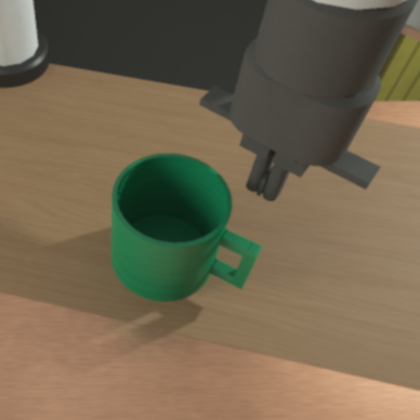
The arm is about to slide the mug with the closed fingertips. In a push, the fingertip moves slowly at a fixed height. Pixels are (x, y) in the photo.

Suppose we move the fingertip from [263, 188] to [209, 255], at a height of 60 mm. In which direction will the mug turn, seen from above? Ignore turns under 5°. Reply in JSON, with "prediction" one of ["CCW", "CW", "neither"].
{"prediction": "CW"}
